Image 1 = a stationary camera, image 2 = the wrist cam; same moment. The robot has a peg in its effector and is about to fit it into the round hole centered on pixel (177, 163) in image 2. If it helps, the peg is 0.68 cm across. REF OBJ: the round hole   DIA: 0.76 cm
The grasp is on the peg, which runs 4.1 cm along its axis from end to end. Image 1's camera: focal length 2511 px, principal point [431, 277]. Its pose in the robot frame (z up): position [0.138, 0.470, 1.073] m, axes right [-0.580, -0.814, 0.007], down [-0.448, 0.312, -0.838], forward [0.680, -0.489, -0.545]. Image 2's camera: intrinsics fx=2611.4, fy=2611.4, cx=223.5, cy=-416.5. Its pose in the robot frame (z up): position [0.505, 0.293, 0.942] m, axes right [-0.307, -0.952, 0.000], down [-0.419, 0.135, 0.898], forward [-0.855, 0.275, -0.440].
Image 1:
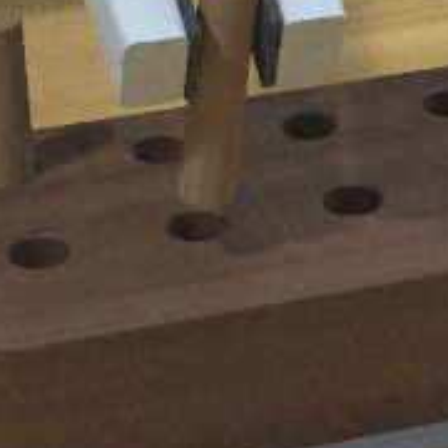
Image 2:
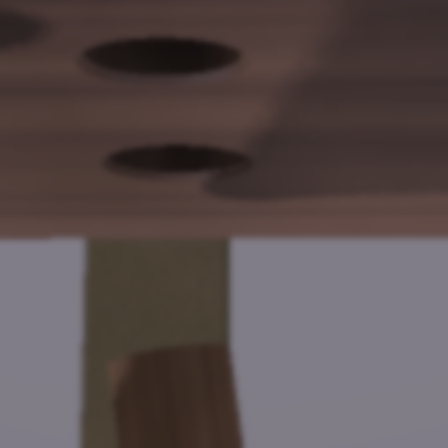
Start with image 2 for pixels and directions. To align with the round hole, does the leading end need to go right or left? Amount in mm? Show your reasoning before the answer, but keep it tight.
Leading end at [169, 356], round hole at [177, 163]
Gap along the axis ≈ 8.9 mm
Pushed straight in, it lands at [171, 195]
Its miss has a component of 5.7 px left
Scale that way ≈ 17.98 px/mm
Offset = 5.7 / 17.98 = 0.3 mm
So: Right, 0.3 mm

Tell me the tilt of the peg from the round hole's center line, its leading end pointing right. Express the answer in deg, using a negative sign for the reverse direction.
-8

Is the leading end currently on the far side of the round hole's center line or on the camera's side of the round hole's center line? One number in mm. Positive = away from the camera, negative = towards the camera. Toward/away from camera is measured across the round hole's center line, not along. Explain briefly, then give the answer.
Image 2: leading end at [169, 356], round hole at [177, 163]
Image 1: leading end at [205, 193], round hole at [198, 224]
Let g be the gap along the axis, d the offset away from image 2's camera, and s the offset to the right in image 2
s ≈ -0.3 mm
In image 2 it looks 10.4 mm out along the axis: 0.97 g + 0.24 d = 10.4
In image 1 it looks 3.7 mm out along the axis: 0.85 g - 0.52 d + 0.1 s = 3.7
Solving: g = 8.9 mm, d = 7.4 mm
So: 7.4

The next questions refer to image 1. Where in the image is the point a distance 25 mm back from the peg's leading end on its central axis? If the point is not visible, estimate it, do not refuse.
[227, 7]

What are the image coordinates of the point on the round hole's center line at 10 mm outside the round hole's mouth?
[194, 154]

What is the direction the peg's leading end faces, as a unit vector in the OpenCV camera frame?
[-0.15, 0.84, 0.53]

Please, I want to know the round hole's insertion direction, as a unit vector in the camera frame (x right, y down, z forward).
[-0.01, 0.84, 0.55]

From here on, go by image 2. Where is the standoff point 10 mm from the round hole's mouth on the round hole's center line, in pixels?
[175, 352]

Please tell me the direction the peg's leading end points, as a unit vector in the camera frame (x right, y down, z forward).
[-0.14, -0.90, 0.41]

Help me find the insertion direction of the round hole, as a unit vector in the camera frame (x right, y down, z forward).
[0.00, -0.90, 0.44]

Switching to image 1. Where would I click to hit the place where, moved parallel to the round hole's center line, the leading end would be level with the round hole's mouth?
[208, 255]

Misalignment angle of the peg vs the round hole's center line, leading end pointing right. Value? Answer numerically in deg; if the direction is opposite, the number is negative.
-8

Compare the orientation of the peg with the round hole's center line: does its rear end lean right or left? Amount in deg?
Right, 8 degrees

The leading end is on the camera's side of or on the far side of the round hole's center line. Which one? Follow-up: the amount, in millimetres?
Camera's side, 7.4 mm

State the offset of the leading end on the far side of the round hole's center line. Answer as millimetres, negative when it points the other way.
-7.4
